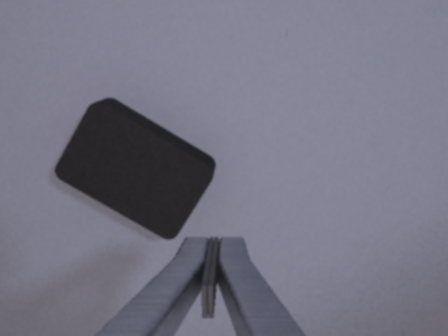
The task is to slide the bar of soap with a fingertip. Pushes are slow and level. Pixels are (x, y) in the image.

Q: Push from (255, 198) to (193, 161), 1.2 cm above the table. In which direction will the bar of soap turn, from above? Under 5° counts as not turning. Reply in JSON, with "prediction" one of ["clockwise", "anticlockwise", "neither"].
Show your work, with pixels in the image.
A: In the image, it goes mostly left.
The center of mass is at (138, 167).
The push's line passes above the center of mass.
Pushing left, above the center of mass, turns it counterclockwise.
Answer: {"prediction": "anticlockwise"}
